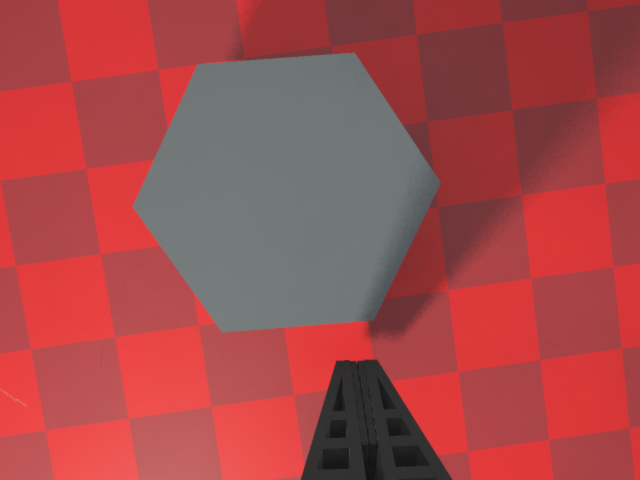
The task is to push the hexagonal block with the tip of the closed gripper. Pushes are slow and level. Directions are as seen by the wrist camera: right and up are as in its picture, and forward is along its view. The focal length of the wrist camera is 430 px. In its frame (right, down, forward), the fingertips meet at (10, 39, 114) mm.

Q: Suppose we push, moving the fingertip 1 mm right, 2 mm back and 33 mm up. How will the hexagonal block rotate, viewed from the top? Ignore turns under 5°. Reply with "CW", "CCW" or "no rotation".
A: CCW

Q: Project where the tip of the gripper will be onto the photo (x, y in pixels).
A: (362, 261)

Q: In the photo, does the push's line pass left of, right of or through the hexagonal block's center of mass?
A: Right of it
